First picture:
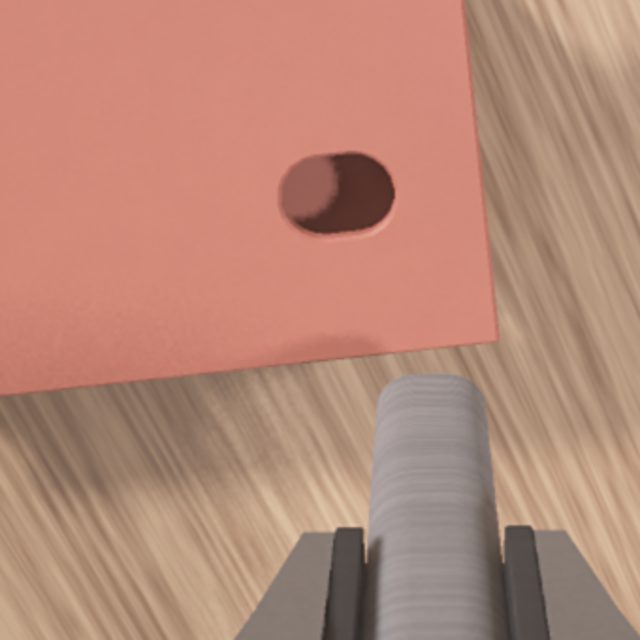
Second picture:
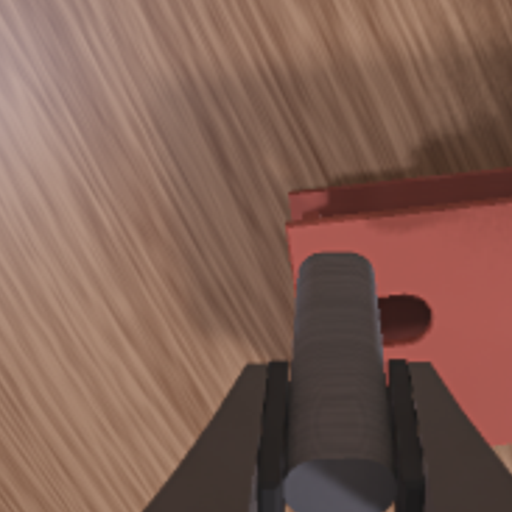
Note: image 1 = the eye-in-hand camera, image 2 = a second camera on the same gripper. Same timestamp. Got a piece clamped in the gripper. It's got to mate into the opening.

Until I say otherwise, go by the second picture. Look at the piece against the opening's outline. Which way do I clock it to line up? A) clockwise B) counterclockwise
B

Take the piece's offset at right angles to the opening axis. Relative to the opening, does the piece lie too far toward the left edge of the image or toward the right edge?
It lies too far toward the left edge.

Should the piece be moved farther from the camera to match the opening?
Yes

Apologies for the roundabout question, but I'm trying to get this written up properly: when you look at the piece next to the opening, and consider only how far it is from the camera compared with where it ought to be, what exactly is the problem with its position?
It's too close to the camera
